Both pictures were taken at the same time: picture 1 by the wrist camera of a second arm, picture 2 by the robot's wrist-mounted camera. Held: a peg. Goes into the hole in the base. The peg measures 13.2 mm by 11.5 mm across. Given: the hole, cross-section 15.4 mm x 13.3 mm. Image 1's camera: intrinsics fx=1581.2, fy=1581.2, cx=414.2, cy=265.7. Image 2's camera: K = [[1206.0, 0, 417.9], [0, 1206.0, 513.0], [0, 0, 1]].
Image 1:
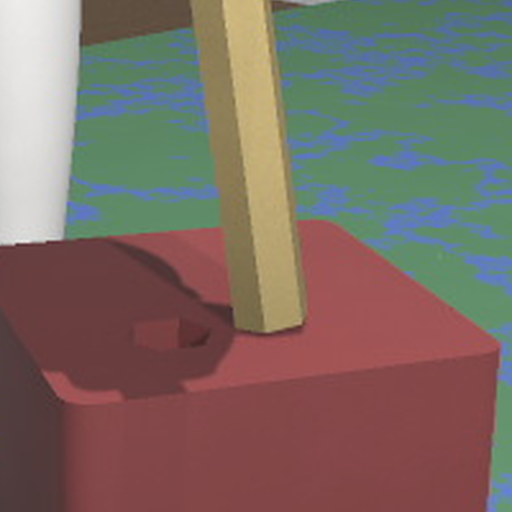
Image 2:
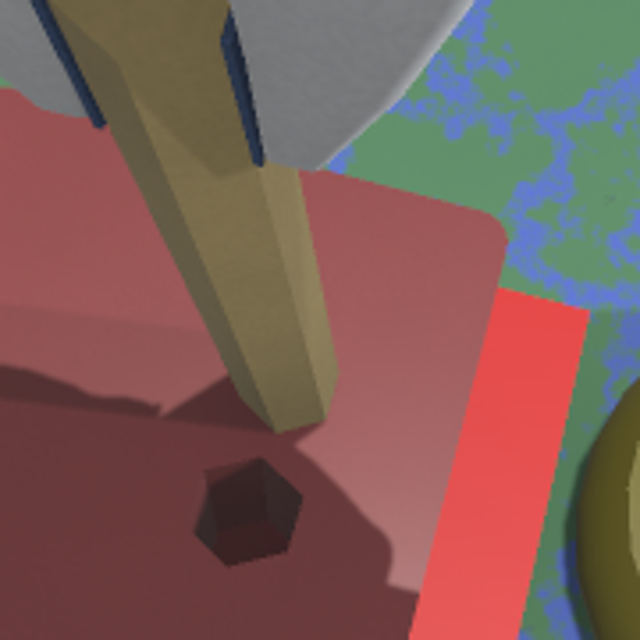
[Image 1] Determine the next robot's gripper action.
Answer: Tilt the peg's top 8 degrees to the right, pivoting on its leading end. Shift the peg 17.1 mm to the left and 5.2 mm toward the viewer. Then guide it straight in.
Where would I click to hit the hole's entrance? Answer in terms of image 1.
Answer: (168, 334)
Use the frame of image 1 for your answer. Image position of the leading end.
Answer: (271, 318)
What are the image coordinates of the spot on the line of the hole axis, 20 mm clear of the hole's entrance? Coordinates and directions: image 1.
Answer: (170, 218)
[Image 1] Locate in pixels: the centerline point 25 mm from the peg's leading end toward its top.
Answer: (253, 177)
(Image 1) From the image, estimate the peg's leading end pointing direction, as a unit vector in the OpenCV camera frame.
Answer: [0.09, 0.94, 0.33]
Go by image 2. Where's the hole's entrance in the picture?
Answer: (244, 510)
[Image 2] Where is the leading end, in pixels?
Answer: (290, 386)
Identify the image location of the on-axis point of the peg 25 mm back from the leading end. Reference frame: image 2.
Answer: (266, 317)
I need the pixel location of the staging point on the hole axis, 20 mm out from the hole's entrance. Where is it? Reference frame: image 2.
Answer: (235, 453)
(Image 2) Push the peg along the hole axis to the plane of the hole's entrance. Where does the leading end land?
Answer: (290, 389)
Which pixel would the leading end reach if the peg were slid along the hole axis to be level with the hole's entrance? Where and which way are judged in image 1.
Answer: (271, 324)
